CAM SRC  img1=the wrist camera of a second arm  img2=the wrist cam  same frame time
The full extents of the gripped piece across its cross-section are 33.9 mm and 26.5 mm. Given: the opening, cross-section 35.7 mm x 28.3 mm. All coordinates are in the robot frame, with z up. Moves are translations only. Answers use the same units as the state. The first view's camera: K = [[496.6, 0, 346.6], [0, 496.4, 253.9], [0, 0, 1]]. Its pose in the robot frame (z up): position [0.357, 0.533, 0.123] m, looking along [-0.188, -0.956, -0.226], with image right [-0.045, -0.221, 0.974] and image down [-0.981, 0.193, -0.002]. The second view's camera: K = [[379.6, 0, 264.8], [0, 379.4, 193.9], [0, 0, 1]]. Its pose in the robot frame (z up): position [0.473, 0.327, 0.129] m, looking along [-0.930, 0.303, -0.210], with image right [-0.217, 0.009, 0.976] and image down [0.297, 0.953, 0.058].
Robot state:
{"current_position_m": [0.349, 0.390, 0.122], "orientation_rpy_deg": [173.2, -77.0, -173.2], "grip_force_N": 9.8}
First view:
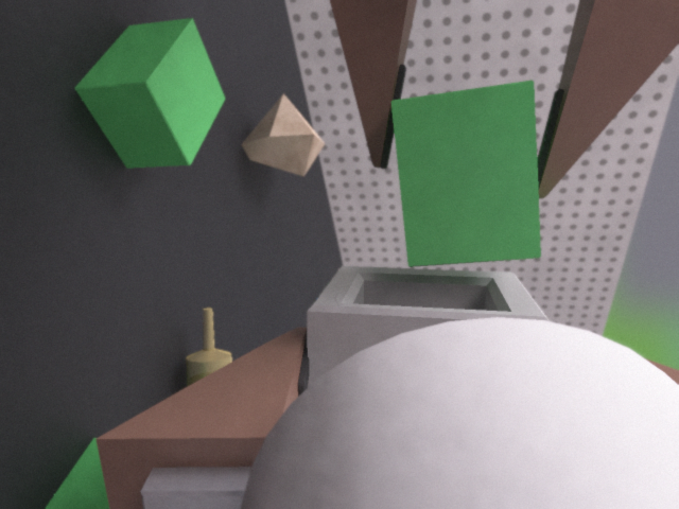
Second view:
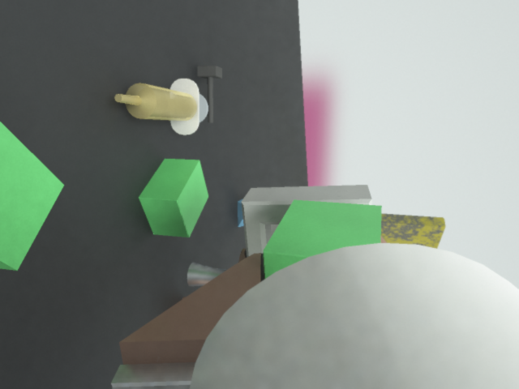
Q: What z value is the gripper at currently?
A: 0.122

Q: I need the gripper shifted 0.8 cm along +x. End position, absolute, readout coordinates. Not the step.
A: [0.357, 0.390, 0.122]

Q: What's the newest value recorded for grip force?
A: 9.8 N
